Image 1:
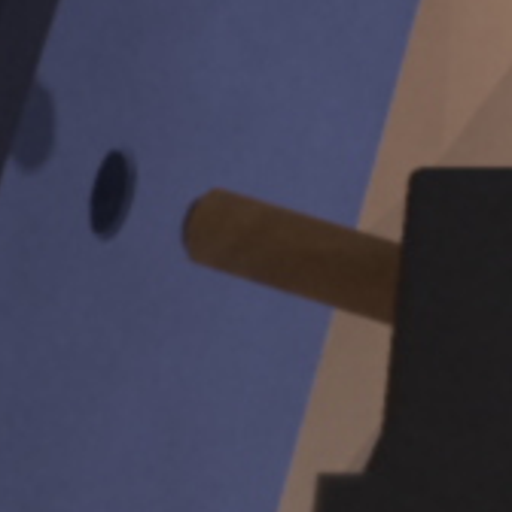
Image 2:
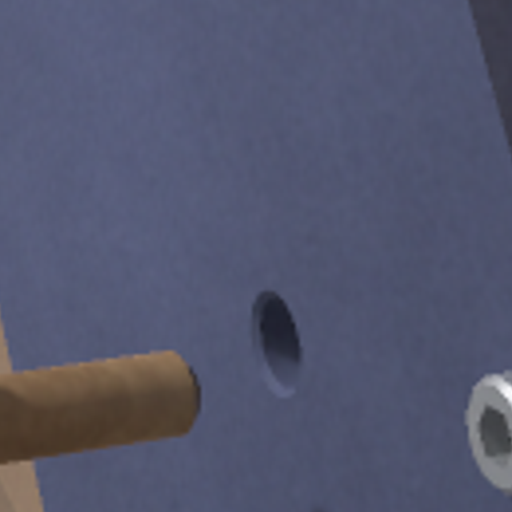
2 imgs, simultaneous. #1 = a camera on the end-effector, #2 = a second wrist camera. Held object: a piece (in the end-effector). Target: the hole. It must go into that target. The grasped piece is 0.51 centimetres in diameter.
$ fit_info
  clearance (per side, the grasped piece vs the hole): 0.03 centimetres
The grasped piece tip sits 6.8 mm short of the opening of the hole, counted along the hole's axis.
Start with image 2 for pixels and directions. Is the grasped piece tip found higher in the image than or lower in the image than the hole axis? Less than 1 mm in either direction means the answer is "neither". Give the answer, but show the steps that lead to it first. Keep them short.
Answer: Leading end at (187, 391), hole at (275, 343)
Gap along the axis ≈ 6.8 mm
Pushed straight in, it lands at (291, 373)
Its miss has a component of 32.2 px down in the image
Scale that way ≈ 16.77 px/mm
Offset = 32.2 / 16.77 = 1.9 mm
Final answer: Lower
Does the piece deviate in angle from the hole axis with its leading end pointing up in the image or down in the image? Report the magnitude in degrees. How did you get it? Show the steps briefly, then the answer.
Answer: Leading end at (187, 391)
10 mm back along its center line: (35, 414)
If it were straight, that would be at (30, 419)
The difference has a component of 4.1 px up in the image
At about 17.47 px/mm, that's 4.1 / 17.47 = 0.2 mm
Its tail end leans asin(0.2 / 10) = 1° that way, so its leading end points down in the image
Final answer: Down, 1 degree
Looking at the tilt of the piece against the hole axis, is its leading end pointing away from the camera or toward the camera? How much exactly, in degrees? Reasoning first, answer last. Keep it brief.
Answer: If it were straight, the piece would be seen about 67° from end-on
It's seen about 62° from end-on
Its tail end leans 67 - 62 = 5° toward the camera, so its leading end points away from the camera
Final answer: Away, 5 degrees
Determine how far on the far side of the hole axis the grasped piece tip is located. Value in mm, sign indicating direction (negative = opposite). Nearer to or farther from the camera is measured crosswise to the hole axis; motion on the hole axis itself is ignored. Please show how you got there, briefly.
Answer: Image 2: leading end at (187, 391), hole at (275, 343)
Image 1: leading end at (193, 221), hole at (113, 192)
Let g be the gap along the axis, d the offset away from image 2's camera, and s the offset downward in image 2
s ≈ 1.9 mm
In image 2 it looks 5.6 mm out along the axis: 0.9 g + 0.43 d = 5.6
In image 1 it looks 0.7 mm across the axis (down is positive): -0.96 d - 0.29 s = 0.7
Solving: g = 6.8 mm, d = -1.3 mm
Final answer: -1.3
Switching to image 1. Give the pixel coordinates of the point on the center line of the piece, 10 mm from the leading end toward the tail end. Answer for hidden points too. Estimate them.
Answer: (335, 265)
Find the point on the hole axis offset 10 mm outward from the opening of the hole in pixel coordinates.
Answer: (254, 222)
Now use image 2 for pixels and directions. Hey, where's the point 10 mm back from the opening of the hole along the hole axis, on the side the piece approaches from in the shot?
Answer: (124, 369)
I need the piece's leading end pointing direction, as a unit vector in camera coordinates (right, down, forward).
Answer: [0.93, -0.08, 0.37]
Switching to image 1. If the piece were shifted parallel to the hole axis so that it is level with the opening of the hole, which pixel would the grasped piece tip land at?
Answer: (96, 201)
